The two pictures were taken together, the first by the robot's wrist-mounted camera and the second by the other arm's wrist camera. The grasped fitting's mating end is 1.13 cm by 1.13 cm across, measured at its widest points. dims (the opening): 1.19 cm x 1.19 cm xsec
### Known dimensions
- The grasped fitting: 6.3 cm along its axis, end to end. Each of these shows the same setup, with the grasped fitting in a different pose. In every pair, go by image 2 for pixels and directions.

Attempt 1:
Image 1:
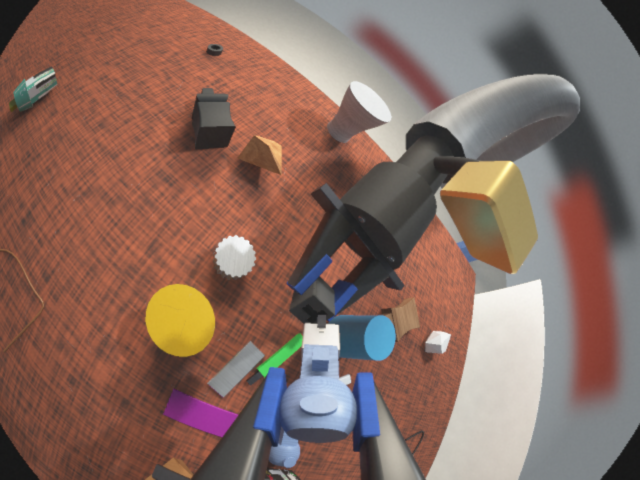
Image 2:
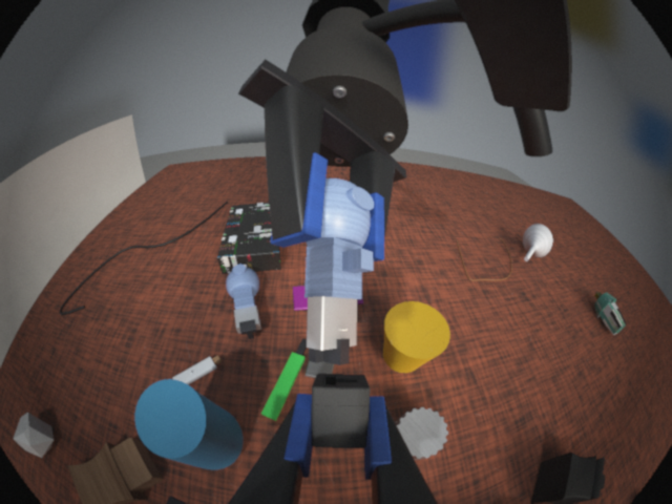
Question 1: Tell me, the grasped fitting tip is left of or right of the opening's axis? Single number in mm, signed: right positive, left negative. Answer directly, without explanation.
-3
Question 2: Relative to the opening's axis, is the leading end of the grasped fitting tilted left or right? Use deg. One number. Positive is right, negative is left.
0
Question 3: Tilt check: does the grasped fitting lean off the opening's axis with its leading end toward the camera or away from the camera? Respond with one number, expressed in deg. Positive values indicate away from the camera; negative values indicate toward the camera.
0
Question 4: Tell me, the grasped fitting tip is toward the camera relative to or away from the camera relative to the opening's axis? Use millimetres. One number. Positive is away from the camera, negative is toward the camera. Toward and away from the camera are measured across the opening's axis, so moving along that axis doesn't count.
-5
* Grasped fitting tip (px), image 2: (332, 361)
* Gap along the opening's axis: 8 mm

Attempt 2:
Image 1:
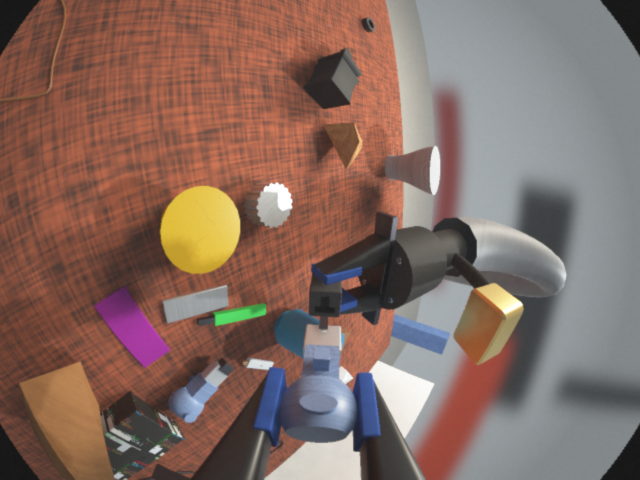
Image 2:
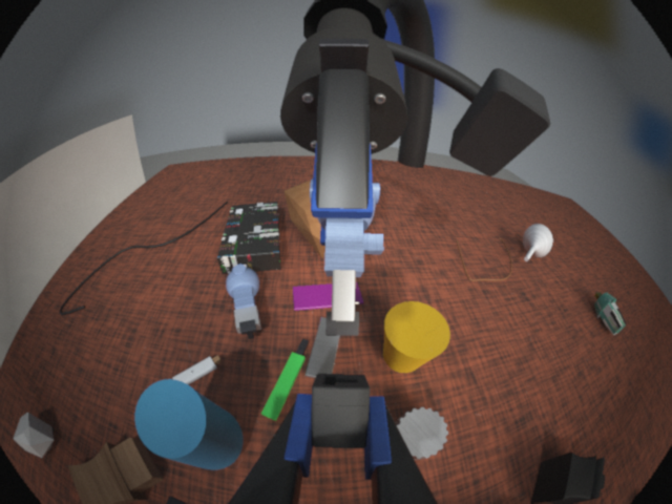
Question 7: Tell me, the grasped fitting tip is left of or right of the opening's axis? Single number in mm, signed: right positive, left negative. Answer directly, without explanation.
0
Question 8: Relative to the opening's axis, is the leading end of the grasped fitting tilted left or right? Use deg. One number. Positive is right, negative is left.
0
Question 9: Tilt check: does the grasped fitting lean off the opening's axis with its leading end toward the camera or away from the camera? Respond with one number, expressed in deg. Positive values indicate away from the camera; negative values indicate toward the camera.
0
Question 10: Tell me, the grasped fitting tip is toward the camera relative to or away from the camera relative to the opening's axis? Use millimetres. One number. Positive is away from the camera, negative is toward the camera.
0
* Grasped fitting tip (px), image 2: (342, 334)
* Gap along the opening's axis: 17 mm

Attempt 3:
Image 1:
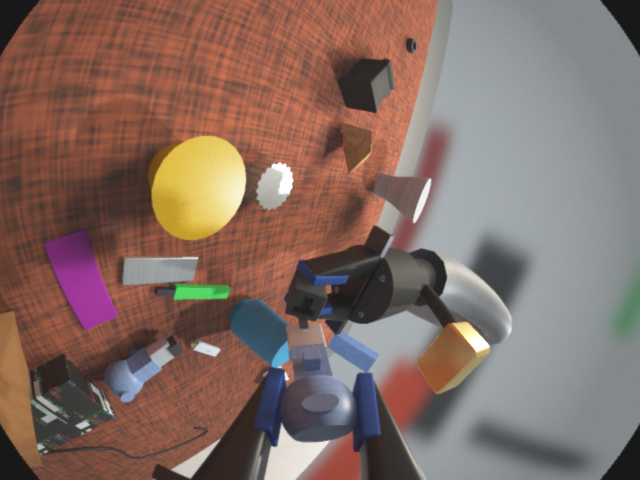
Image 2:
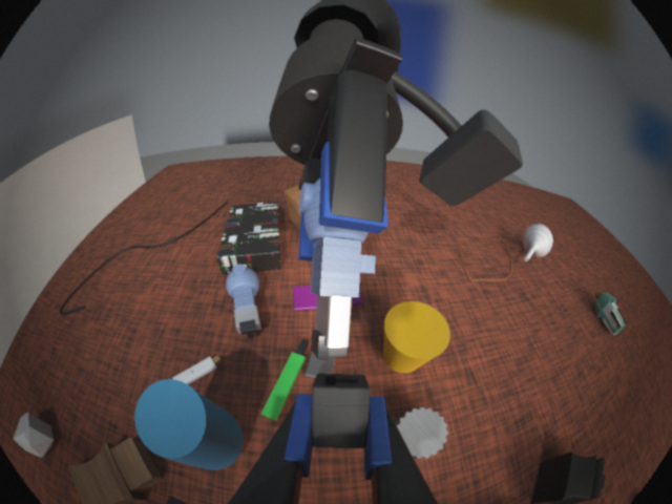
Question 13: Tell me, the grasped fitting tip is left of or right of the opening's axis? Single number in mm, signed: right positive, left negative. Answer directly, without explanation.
-4
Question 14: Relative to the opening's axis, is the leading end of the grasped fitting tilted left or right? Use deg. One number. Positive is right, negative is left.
-2
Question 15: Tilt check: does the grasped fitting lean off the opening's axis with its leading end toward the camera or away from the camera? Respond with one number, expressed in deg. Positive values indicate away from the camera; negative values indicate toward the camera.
7
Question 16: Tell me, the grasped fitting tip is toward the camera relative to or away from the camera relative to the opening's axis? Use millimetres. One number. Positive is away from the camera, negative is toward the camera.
0
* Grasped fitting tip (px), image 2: (329, 355)
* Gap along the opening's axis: 9 mm

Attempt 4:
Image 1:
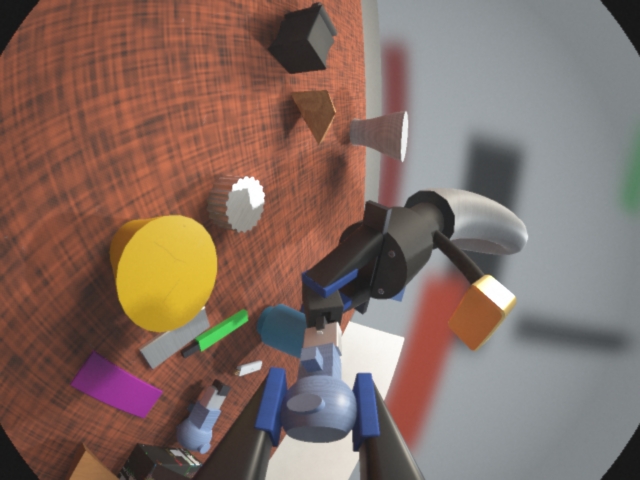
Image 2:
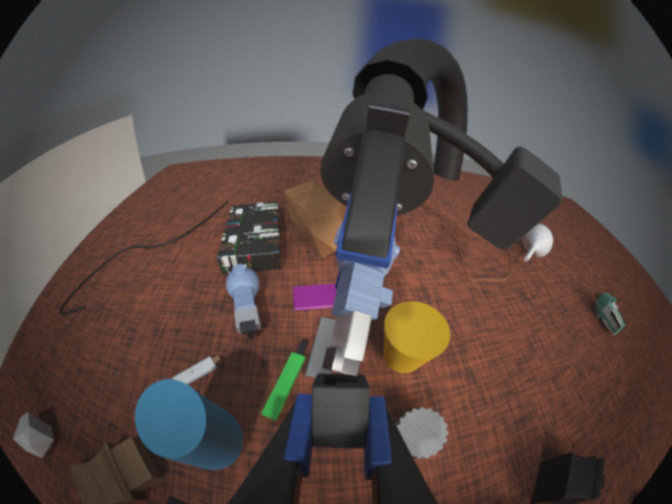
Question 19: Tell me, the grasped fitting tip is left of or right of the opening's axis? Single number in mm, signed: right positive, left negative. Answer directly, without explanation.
0
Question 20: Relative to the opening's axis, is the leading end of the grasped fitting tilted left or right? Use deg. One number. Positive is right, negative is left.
-11
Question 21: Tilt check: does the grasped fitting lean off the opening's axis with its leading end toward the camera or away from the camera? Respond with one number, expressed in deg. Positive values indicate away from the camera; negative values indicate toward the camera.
-14
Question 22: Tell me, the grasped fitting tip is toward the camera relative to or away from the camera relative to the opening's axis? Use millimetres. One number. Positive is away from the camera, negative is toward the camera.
1
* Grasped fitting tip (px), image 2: (340, 372)
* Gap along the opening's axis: 3 mm

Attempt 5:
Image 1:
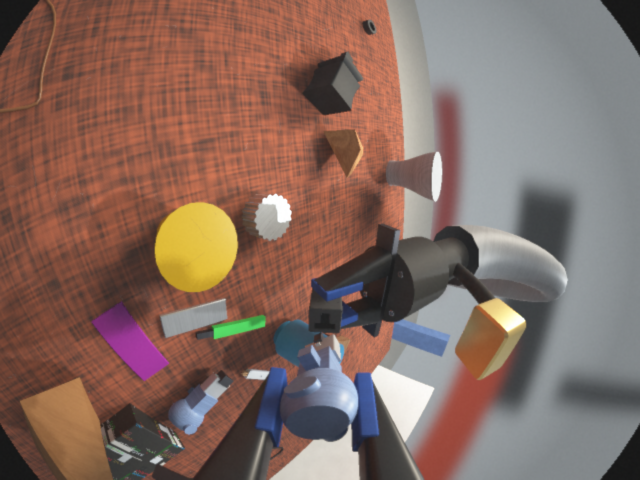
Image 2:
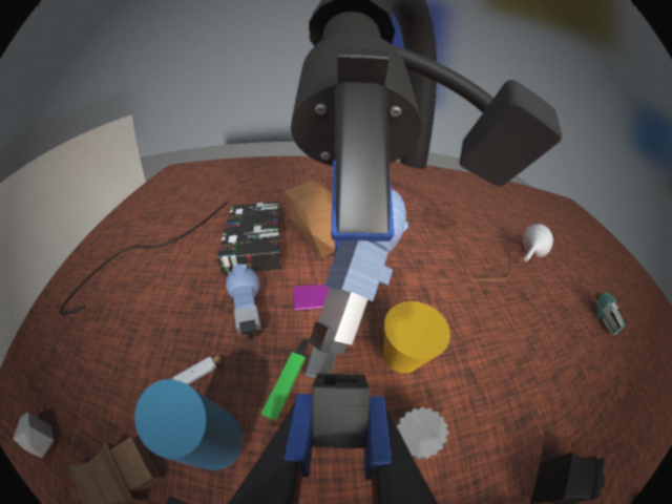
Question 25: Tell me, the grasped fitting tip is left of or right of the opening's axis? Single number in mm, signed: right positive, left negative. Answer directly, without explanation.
-5
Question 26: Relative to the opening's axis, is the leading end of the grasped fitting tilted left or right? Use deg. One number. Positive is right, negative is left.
-18
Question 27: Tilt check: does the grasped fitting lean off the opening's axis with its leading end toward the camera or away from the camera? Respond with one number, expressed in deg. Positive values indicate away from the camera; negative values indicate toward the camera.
1
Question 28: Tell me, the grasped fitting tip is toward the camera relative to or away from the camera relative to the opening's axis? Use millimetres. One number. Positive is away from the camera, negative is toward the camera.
1
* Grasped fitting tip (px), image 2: (327, 350)
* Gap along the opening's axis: 11 mm
